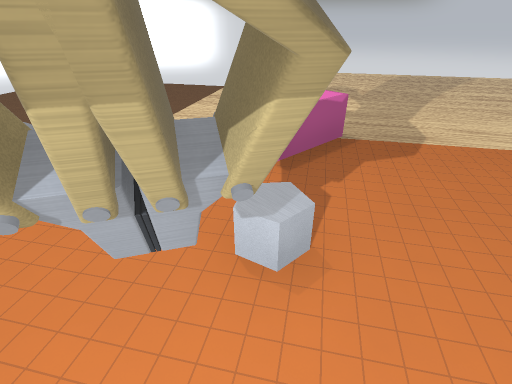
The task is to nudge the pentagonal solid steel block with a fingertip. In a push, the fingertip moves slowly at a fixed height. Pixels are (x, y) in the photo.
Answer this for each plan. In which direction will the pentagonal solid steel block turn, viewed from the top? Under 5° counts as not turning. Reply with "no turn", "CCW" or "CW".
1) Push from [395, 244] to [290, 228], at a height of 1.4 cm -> no turn
